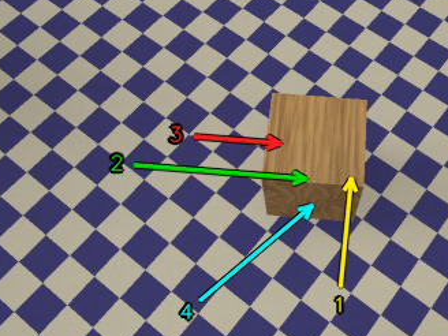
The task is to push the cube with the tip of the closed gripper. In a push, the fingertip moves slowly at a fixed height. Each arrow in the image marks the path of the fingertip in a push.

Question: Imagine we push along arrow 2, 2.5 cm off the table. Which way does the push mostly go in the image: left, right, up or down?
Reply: right

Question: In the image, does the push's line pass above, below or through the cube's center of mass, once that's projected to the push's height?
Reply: Below it

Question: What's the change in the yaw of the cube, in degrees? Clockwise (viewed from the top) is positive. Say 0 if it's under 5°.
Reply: -28
